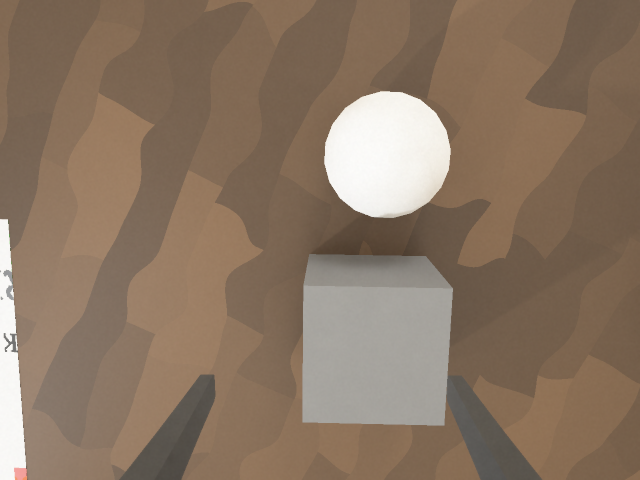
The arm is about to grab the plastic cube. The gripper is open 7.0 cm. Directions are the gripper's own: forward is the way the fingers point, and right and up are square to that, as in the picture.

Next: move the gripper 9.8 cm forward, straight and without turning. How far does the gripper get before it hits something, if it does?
About 4.9 cm

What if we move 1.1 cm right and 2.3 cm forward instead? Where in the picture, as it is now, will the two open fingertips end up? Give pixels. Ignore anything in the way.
(261, 355) and (464, 355)

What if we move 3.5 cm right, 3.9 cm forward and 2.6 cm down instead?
(329, 401) and (512, 402)
